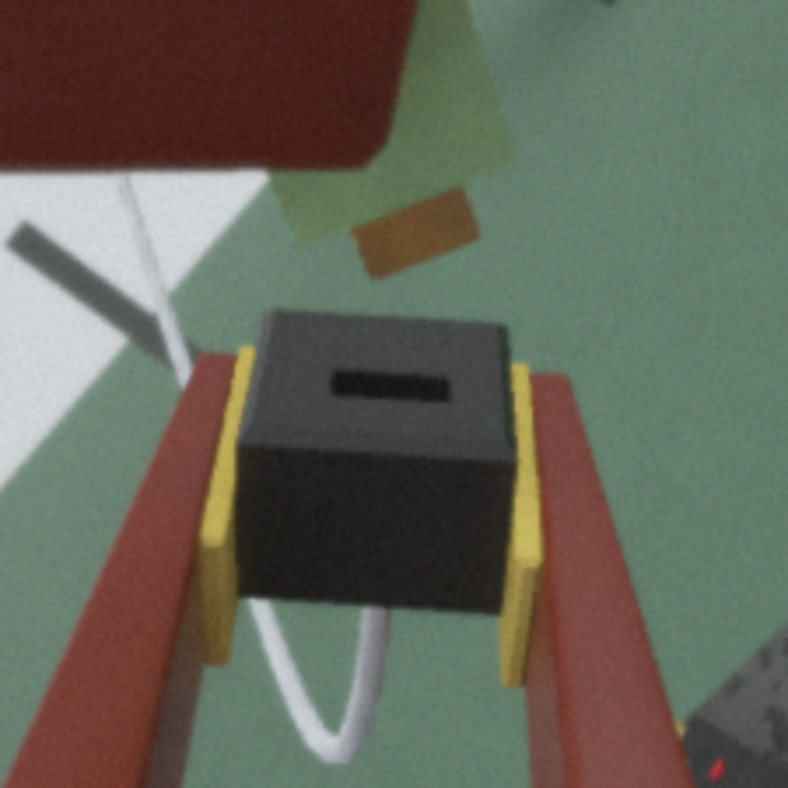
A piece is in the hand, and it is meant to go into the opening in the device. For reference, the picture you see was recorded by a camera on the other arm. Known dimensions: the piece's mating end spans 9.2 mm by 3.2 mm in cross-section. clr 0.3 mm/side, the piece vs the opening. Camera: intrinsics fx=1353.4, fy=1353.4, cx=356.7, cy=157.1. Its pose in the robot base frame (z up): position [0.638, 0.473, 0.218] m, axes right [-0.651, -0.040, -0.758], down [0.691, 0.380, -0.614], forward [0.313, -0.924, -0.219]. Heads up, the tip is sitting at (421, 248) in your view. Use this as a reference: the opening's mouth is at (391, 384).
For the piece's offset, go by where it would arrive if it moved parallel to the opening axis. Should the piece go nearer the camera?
No

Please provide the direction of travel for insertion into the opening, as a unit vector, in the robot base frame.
[0.78, -0.07, -0.62]

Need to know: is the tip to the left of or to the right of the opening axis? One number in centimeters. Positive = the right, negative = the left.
+0.17

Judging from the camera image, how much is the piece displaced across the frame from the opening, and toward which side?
1.7 mm toward the right

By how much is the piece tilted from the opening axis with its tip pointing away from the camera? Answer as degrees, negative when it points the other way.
+12

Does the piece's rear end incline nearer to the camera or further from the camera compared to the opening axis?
Nearer

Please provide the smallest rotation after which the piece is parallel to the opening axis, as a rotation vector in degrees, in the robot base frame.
[6, -19, 10]

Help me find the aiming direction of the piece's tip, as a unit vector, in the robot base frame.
[0.51, -0.25, -0.82]

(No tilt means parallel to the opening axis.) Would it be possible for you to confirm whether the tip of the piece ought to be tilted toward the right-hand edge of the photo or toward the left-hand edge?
It ought to be tilted toward the left-hand edge.

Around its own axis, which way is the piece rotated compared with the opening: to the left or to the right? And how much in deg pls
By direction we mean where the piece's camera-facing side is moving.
15° right

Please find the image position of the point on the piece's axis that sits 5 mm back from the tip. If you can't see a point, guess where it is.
(403, 200)

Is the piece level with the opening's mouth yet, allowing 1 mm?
No

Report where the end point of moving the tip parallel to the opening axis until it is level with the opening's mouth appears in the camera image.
(412, 395)

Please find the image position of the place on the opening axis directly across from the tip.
(399, 239)
